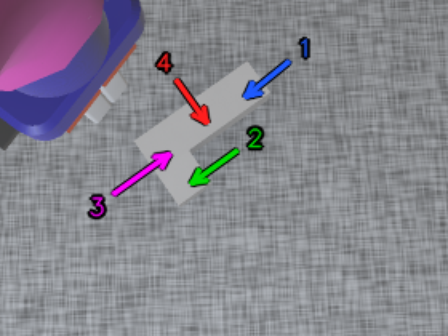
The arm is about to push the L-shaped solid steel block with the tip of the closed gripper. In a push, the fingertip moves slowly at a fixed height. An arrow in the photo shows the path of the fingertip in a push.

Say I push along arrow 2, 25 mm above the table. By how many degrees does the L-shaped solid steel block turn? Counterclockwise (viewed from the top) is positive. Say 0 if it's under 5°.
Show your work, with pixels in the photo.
The push goes from (236, 151) to (192, 182).
In the photo, it goes mostly left.
The center of mass is at (199, 132).
The push's line passes below the center of mass.
Pushing left, below the center of mass, turns it clockwise.
Answer: -20
